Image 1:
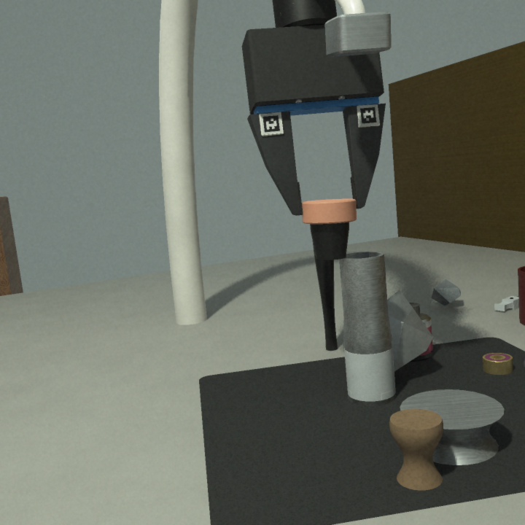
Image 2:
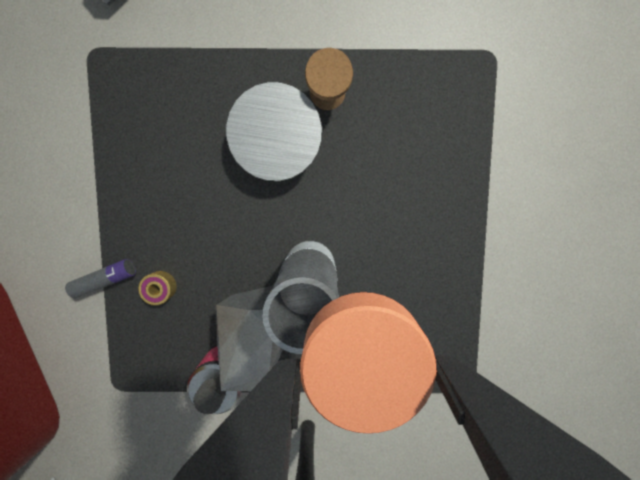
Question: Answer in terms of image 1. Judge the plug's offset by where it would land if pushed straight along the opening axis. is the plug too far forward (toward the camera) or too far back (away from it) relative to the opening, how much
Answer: too far forward, 5.1 mm

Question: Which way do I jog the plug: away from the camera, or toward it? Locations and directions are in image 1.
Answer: away

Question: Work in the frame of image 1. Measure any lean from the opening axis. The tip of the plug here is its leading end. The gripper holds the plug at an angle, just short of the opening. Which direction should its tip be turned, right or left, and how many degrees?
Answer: Right, 2 degrees

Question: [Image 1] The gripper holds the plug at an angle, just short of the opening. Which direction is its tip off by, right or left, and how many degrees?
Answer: Left, 2 degrees

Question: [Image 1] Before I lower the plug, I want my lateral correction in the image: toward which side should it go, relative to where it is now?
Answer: The right.

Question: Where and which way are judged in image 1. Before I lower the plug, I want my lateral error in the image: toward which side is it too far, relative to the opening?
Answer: The left.
